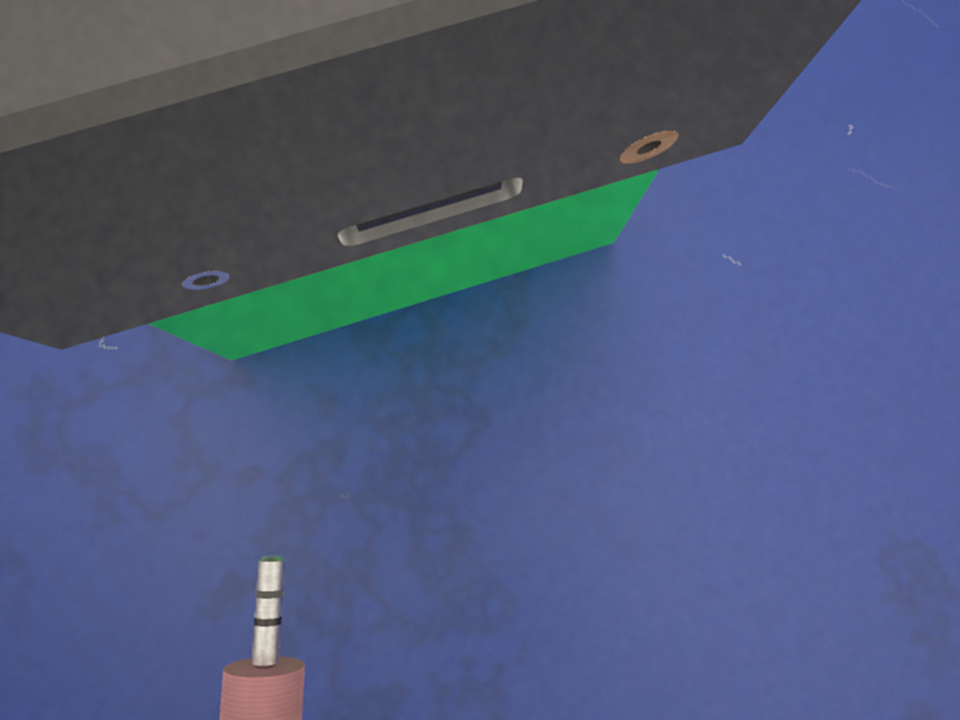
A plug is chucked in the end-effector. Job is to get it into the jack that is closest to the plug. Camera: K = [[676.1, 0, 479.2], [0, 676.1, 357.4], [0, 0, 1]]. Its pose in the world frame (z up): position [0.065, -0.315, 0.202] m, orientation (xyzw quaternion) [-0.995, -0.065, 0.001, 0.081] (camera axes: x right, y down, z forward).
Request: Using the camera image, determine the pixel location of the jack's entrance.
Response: [206, 280]
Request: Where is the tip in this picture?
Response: [272, 556]
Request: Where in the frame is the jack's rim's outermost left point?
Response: [192, 282]
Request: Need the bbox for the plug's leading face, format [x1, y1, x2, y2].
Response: [262, 555, 281, 557]
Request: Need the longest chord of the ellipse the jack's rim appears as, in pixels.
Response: 28
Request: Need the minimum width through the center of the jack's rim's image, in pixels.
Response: 9
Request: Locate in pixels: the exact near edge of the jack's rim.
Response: [204, 275]
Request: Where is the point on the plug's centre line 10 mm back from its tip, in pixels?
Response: [267, 634]
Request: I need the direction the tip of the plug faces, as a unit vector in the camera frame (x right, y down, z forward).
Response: [0.01, -0.98, 0.18]
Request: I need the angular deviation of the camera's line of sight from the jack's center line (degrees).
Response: 69
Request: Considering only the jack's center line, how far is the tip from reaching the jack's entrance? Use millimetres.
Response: 40.2 mm
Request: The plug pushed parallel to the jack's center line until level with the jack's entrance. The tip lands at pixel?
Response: [200, 282]
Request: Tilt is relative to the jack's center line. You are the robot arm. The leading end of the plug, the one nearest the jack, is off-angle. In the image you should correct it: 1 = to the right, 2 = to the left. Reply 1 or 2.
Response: 2
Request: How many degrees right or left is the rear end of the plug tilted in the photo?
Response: 18° left.
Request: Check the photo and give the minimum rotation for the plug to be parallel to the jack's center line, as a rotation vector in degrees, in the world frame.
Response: [1, 0, 19]
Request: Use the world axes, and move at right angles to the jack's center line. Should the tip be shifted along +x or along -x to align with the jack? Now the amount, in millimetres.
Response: 0.9 mm +x
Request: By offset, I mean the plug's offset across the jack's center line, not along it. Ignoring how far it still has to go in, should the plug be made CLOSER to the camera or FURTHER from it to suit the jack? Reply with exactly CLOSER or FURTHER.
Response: CLOSER
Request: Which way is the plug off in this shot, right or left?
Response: It's off to the left.
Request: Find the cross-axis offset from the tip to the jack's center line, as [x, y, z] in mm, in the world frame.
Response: [0.9, 0.4, 0.3]
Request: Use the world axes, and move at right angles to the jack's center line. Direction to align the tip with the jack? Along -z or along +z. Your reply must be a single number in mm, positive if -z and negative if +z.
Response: -0.3
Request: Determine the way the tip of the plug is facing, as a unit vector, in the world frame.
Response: [-0.11, 0.99, -0.02]
